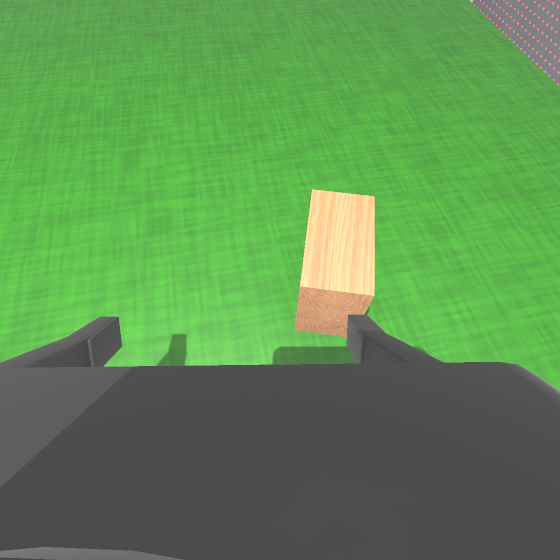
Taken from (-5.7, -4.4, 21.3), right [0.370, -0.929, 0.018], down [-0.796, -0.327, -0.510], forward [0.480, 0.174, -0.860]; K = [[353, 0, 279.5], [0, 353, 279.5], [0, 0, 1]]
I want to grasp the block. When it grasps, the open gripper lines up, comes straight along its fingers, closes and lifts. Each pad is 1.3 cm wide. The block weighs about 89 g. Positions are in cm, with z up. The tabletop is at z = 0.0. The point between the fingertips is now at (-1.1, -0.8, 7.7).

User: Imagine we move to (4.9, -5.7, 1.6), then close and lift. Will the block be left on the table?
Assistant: No

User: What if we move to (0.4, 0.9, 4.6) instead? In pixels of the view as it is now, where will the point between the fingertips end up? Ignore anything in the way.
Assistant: (223, 318)

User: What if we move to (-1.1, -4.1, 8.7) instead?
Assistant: (312, 351)

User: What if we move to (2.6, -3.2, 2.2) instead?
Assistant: (307, 327)

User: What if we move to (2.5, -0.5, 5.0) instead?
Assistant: (262, 289)

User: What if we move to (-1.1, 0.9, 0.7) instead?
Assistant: (219, 366)

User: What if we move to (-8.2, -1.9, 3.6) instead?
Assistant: (194, 528)
